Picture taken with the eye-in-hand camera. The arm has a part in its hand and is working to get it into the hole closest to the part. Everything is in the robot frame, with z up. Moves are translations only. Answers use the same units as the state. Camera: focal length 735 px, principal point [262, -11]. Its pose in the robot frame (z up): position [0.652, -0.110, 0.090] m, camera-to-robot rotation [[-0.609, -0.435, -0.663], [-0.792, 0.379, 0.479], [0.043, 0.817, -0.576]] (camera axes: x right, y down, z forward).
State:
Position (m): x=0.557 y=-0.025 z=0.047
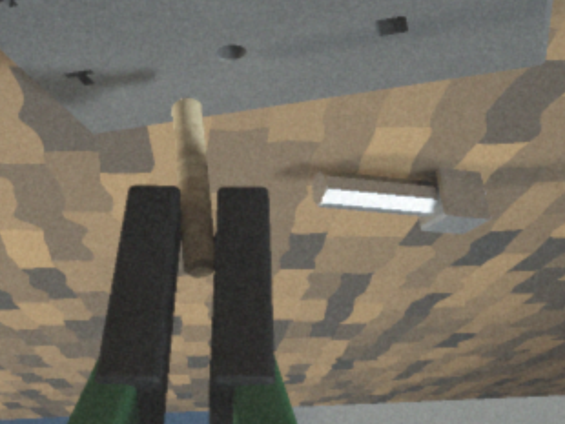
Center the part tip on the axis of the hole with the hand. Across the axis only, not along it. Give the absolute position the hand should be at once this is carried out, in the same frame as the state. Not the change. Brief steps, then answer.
Now at x=0.557 y=-0.025 z=0.047
Move by x=-0.002 y=-0.010 z=0.000
x: 0.557 - 0.002 = 0.555
y: -0.025 - 0.010 = -0.035
z: 0.047 + 0.000 = 0.047
=> x=0.555 y=-0.035 z=0.047
